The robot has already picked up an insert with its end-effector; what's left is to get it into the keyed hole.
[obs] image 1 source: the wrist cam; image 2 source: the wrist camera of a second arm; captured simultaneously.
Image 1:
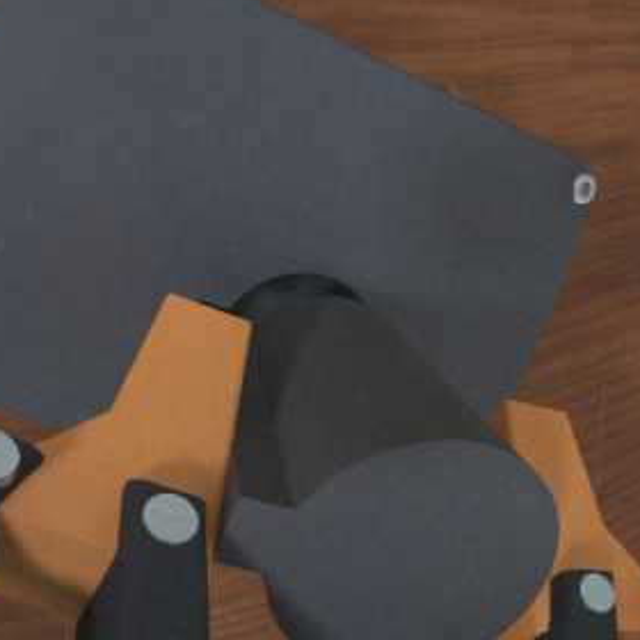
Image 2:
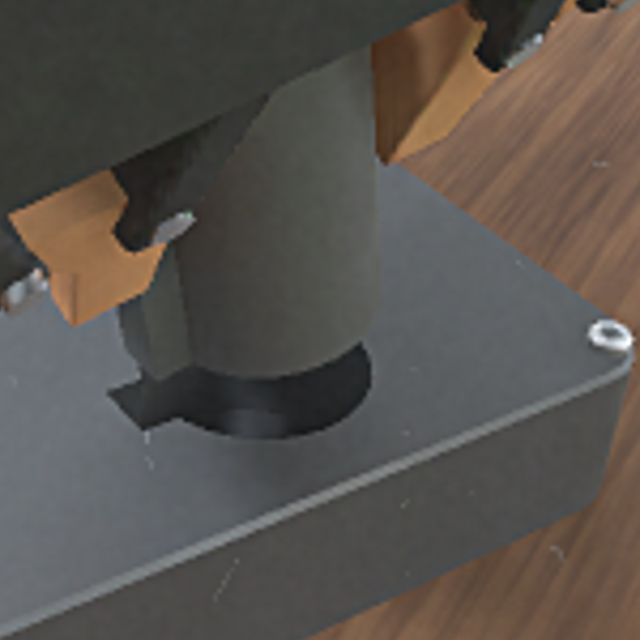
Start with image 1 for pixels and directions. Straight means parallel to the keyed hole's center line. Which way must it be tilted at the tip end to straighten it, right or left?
left

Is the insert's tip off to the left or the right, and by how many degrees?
The right, 10°

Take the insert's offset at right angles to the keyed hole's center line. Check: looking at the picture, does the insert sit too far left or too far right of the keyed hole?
Too far right

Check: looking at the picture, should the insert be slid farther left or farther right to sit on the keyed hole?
Farther left

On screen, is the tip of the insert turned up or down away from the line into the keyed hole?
down
